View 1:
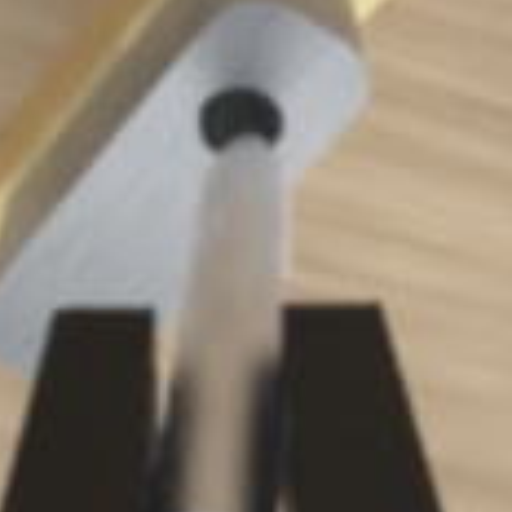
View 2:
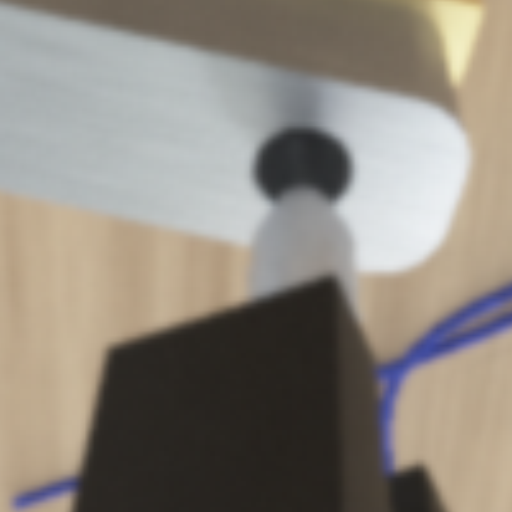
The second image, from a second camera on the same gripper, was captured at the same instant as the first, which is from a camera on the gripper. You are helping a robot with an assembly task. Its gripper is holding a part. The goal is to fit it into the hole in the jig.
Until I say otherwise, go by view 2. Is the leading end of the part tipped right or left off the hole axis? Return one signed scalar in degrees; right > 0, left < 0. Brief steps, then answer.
Leading end at x=303, y=211
10 mm back along its center line: x=303, y=268
If it were straight, that would be at x=302, y=274
The difference has a component of 0.2 px right
At about 9.66 px/mm, that's 0.2 / 9.66 = 0.0 mm
Its back end leans asin(0.0 / 10) = 0° that way
Answer: 0
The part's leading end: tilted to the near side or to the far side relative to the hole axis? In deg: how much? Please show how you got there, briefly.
Leading end at x=303, y=211
10 mm back along its center line: x=303, y=268
If it were straight, that would be at x=302, y=274
The difference has a component of 6.0 px to the near side
At about 8.01 px/mm, that's 6.0 / 8.01 = 0.7 mm
Its back end leans asin(0.7 / 10) = 4° that way, so its leading end points to the far side
Answer: far side, 4°
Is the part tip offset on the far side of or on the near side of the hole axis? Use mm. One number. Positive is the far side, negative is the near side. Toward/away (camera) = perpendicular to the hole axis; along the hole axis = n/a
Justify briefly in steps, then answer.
View 2: leading end at x=303, y=211, hole at x=302, y=171
View 1: leading end at x=249, y=154, hole at x=240, y=125
Let g be the gap along the axis, d the offset away from view 2's camera, and s the offset to the right in view 2
s ≈ 0.1 mm
In view 2 it looks 4.2 mm out along the axis: 0.59 g + 0.81 d = 4.2
In view 1 it looks 1.2 mm across the axis (right is positive): 0.93 d + 0.36 s = 1.2
Solving: g = 5.4 mm, d = 1.3 mm
Answer: 1.3
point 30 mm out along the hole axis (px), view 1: x=239, y=304
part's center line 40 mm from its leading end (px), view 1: x=222, y=428
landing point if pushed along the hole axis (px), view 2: x=303, y=181
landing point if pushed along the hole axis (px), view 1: x=249, y=127
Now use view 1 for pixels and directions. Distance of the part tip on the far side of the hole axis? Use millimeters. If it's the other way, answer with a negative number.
0.4
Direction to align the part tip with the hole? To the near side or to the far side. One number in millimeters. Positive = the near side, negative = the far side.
0.4
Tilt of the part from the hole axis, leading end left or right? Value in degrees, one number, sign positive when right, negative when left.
4
